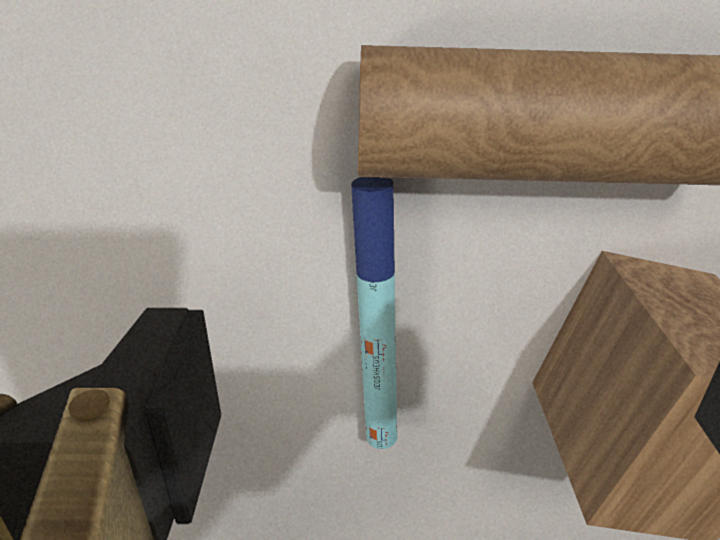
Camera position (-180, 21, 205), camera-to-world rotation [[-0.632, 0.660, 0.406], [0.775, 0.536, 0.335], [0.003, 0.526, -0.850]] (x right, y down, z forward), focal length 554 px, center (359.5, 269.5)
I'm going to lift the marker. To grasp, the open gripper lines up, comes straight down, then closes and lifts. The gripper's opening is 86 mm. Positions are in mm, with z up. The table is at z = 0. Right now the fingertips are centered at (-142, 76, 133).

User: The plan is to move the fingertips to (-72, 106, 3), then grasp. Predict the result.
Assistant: It's held firmly, and lifts cleanly.
